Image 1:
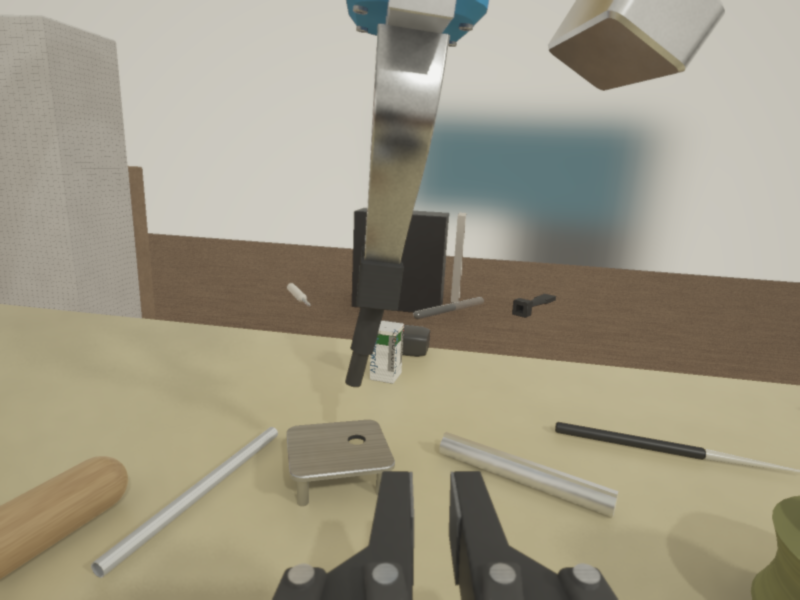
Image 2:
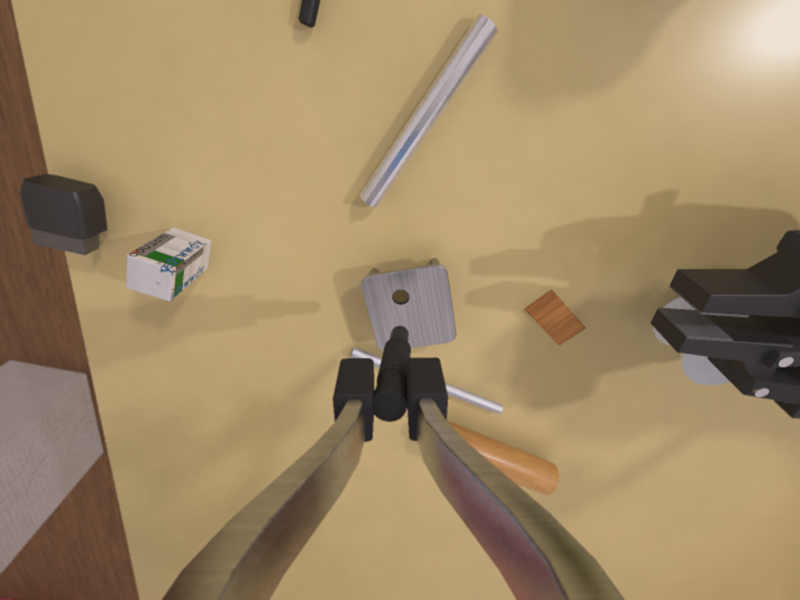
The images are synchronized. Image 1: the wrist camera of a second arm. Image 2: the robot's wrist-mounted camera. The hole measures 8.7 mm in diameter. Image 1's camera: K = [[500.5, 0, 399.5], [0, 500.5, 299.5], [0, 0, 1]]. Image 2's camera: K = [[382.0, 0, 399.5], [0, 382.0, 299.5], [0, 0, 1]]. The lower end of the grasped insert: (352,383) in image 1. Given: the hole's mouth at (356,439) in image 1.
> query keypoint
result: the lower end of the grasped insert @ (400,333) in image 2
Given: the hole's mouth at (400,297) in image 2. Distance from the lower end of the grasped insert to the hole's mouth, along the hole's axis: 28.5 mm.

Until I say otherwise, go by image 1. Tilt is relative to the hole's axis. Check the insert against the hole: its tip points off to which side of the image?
Left

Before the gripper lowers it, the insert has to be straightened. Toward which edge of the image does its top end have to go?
Left

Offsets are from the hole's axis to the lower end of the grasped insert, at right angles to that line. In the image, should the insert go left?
No

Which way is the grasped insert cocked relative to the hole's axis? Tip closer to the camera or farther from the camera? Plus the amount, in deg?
2° closer

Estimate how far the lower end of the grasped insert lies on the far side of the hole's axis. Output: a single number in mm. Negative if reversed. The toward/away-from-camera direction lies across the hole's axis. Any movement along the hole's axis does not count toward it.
0
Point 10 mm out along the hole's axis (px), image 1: (357,420)
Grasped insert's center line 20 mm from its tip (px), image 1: (363,343)
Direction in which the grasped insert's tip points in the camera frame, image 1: [-0.26, 0.94, 0.21]
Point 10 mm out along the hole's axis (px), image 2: (400,307)
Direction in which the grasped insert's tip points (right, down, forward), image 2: [0.06, -0.29, 0.96]
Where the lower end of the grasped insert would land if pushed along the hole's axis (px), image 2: (401,301)
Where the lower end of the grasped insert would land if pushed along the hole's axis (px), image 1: (351,439)
